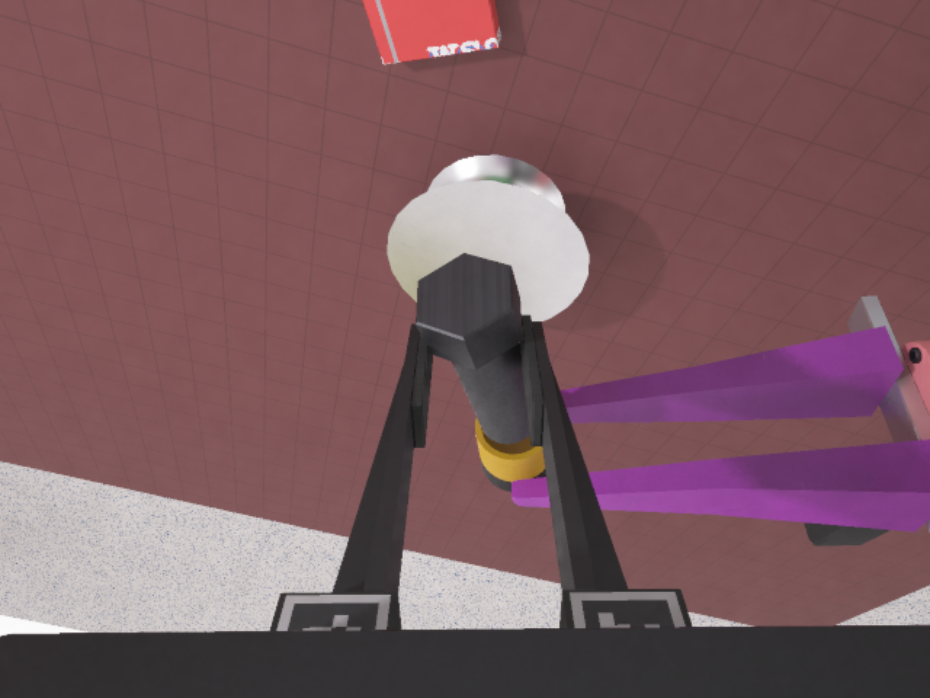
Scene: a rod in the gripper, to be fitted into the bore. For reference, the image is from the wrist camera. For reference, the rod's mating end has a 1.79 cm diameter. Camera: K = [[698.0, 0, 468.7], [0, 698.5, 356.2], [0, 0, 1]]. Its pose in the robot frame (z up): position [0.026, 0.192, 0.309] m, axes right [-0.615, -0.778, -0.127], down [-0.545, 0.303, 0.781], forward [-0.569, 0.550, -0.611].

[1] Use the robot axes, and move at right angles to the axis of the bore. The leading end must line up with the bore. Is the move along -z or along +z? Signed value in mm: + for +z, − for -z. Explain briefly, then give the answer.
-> Move right ≈ 0.8 mm, along [-0.53, -0.83, -0.17]
Move farther from the camera ≈ 2.4 mm, along [0.15, 0.11, -0.98]
z: 0.8 × -0.17 + 2.4 × -0.98 = -2.5 mm
So: -2.5

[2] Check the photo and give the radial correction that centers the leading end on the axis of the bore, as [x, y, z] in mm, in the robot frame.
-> [-0.1, -0.4, -2.5]

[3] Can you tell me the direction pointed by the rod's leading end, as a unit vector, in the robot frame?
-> [-0.90, 0.43, -0.08]

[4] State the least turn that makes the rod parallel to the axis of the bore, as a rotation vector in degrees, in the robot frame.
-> [1, 0, -8]

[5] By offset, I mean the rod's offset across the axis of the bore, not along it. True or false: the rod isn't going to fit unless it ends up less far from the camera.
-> False

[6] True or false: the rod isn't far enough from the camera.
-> True

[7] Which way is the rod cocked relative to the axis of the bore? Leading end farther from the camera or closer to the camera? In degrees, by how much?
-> closer, 1°

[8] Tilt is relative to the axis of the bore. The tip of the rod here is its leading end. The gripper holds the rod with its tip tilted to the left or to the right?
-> The tip is tilted to the right.
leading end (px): (509, 416)
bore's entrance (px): (513, 424)
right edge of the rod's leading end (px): (539, 411)
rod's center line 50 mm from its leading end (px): (471, 313)
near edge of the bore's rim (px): (516, 454)
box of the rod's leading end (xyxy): [480, 390, 540, 443]
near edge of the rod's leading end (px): (512, 443)
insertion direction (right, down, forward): [0.10, 0.57, 0.82]
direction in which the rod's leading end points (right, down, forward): [0.23, 0.56, 0.80]
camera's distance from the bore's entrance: 21.5 cm
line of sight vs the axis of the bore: 29°
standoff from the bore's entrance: 9.3 mm
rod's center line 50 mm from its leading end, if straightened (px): (498, 311)
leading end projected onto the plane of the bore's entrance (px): (511, 431)
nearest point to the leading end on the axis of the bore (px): (511, 409)
